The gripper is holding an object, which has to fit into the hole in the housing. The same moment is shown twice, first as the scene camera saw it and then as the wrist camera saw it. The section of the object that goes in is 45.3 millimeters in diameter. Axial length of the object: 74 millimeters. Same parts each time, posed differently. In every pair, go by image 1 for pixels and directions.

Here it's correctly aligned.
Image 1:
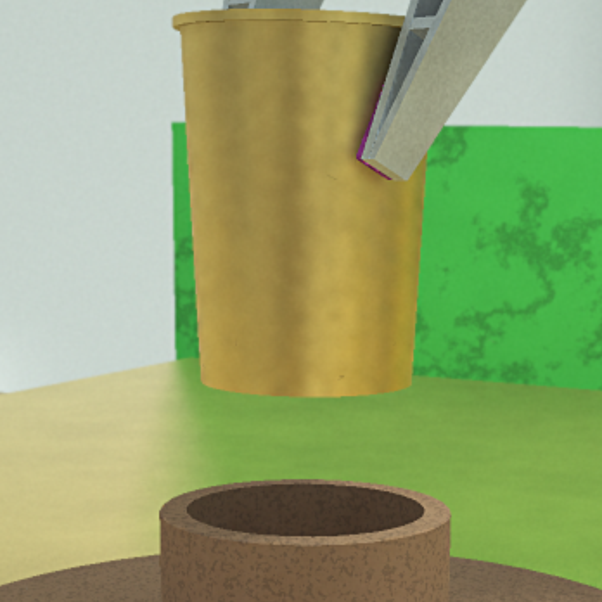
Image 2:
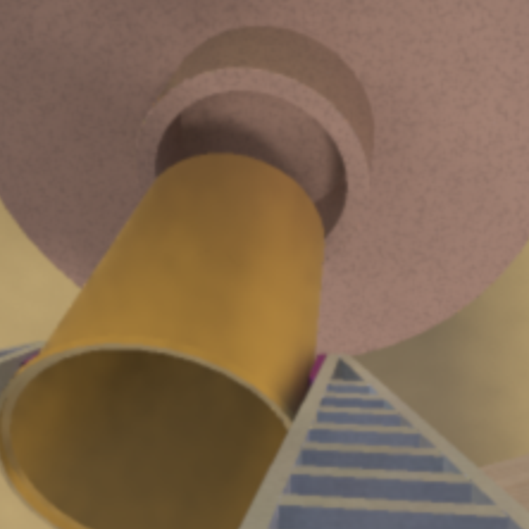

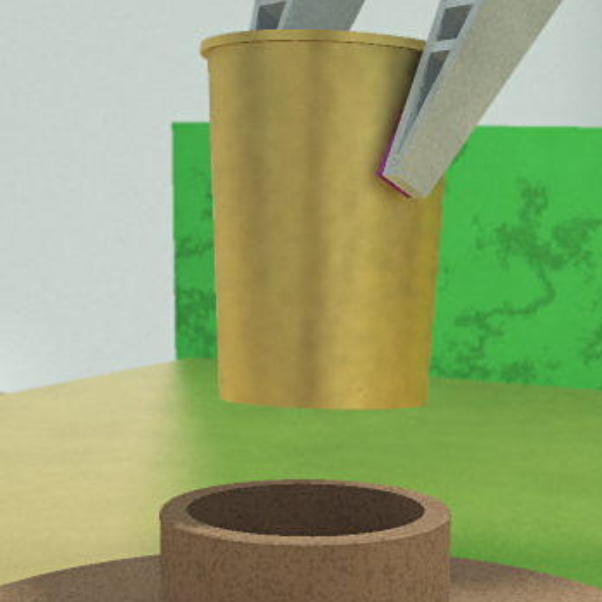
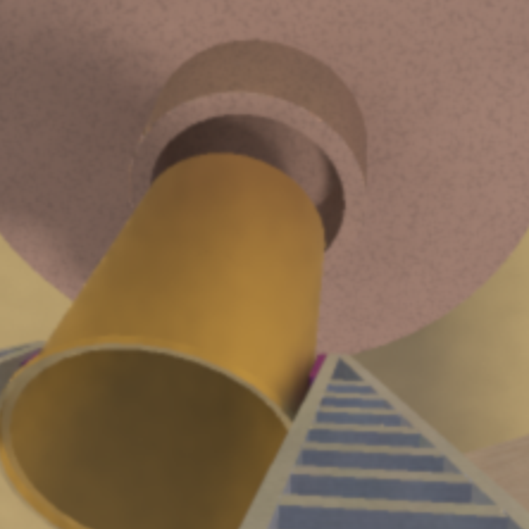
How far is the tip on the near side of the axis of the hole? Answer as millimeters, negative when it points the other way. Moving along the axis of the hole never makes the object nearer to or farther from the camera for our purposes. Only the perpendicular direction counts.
-3.7
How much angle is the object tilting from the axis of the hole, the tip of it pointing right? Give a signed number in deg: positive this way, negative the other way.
-1
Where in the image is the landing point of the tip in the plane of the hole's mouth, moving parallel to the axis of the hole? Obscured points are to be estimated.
[322, 504]
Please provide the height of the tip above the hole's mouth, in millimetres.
23.5

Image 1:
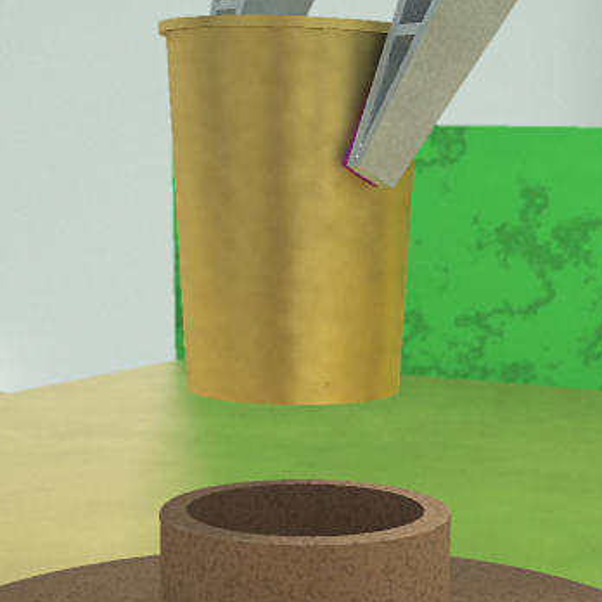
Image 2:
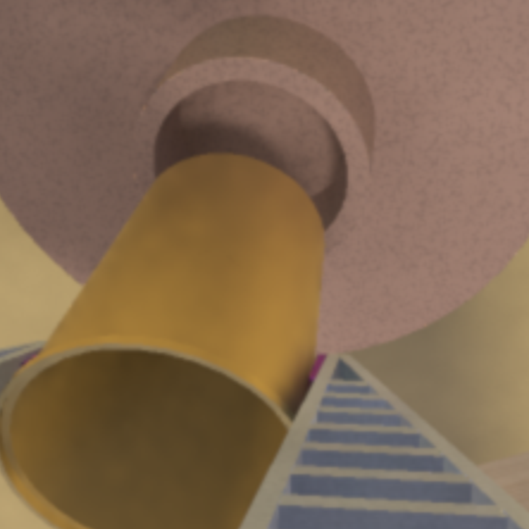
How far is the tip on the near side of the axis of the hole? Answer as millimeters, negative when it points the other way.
+1.7
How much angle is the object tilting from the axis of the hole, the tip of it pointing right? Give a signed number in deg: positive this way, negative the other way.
0
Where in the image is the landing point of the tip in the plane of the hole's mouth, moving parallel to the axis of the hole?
[293, 509]
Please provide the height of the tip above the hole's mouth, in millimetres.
26.8
